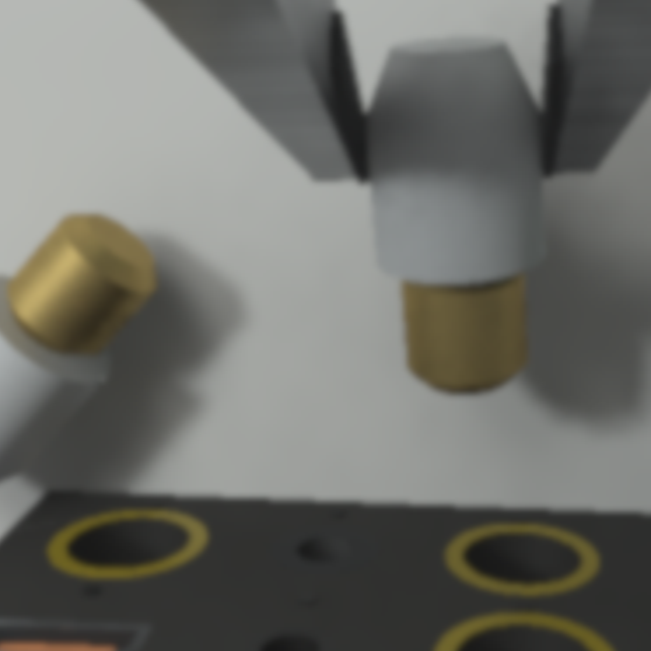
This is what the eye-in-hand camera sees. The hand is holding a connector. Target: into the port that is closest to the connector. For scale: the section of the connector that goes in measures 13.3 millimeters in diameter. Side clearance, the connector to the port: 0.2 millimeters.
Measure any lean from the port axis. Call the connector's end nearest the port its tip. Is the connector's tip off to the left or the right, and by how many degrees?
The right, 5°
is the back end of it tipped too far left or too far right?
left
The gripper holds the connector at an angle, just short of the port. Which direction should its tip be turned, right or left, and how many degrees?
Left, 5 degrees
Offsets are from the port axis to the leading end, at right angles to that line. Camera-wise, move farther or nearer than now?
Farther
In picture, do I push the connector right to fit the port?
Yes
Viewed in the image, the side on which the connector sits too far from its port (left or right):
Left
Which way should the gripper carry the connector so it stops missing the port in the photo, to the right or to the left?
It should carry it to the right.
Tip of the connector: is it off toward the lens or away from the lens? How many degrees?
Away from the lens, 6°
